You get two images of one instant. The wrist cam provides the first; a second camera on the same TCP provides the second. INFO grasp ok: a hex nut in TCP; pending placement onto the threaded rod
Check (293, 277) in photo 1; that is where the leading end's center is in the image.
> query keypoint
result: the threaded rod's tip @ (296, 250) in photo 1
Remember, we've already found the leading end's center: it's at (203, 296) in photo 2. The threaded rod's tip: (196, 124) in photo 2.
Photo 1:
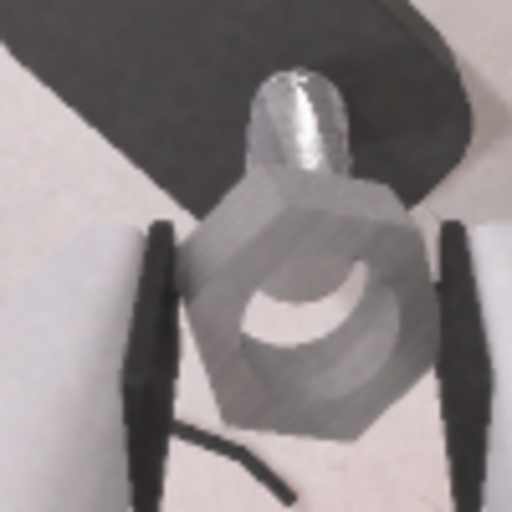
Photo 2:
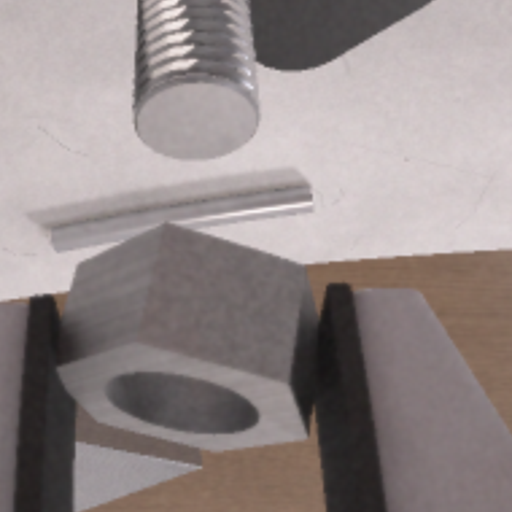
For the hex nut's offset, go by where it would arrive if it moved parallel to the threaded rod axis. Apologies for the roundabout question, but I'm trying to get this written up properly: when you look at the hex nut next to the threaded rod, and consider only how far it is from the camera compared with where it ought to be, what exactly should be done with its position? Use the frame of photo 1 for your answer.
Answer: Move it farther from the camera

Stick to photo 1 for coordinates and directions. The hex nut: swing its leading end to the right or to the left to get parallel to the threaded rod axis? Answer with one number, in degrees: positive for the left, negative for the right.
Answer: -13

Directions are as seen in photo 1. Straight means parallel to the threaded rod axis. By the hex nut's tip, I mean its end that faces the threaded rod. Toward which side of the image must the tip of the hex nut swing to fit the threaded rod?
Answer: Right
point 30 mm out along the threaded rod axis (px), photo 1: (293, 402)
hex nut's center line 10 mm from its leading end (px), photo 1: (320, 328)
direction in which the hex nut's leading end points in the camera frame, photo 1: [-0.22, -0.42, 0.88]
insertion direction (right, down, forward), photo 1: [0.00, -0.42, 0.91]
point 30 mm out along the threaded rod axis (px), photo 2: (210, 437)
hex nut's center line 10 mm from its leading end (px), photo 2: (181, 403)
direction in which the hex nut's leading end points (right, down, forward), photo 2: [0.16, -0.93, 0.33]
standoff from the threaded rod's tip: 16 mm
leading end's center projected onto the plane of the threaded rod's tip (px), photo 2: (198, 153)
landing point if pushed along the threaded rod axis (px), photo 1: (295, 209)
